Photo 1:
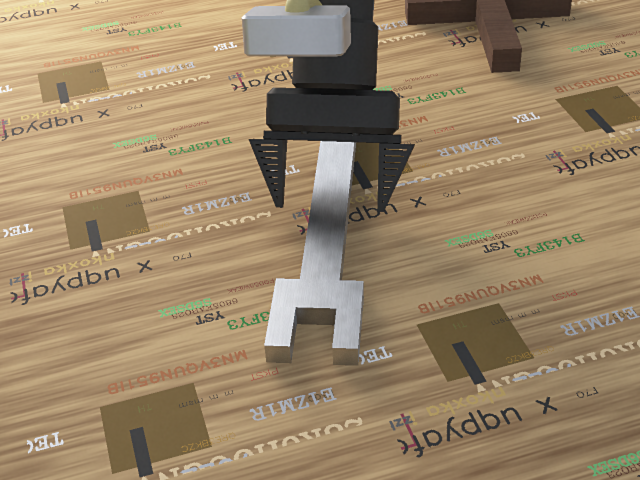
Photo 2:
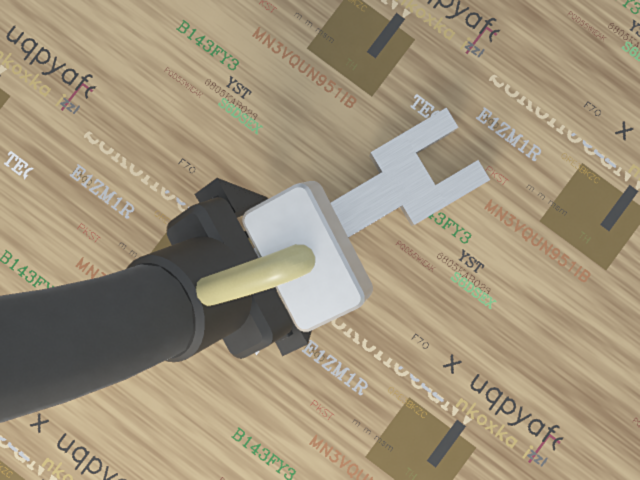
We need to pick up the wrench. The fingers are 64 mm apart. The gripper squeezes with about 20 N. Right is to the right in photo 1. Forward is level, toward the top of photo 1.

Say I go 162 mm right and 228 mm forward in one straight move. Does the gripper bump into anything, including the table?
Yes
